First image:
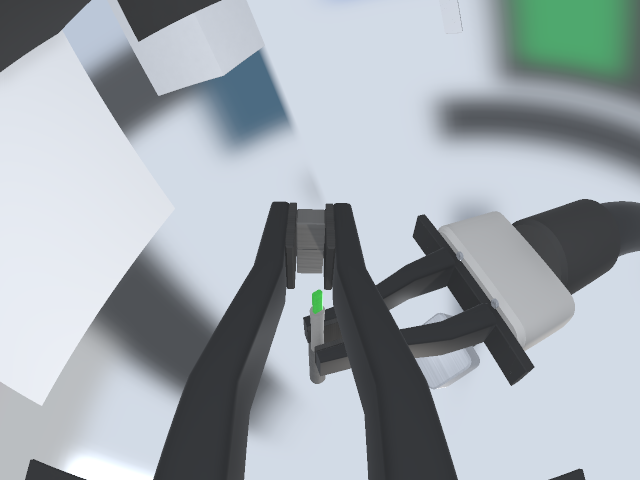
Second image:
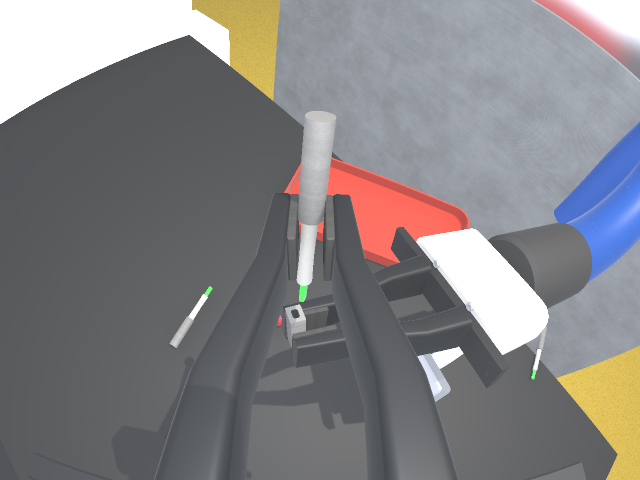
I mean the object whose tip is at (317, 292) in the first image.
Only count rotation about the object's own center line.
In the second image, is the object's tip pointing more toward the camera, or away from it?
away
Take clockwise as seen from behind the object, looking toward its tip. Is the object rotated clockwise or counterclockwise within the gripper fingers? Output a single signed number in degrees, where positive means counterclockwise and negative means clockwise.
-18
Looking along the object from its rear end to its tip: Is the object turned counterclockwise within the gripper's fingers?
no
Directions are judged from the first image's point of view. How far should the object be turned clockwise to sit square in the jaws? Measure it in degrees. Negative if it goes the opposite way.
18
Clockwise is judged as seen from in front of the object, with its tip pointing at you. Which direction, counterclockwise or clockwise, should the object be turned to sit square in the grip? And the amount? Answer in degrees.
clockwise, 18°
